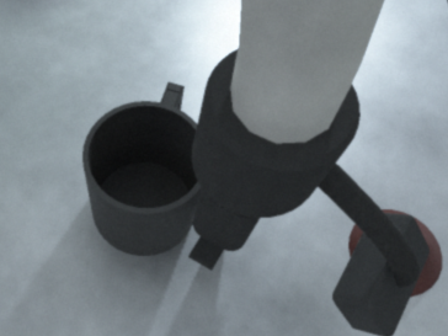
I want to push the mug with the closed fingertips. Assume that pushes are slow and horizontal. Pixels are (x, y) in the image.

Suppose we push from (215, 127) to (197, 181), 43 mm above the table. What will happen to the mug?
It slides, and turns clockwise by about 30° (seen from above).
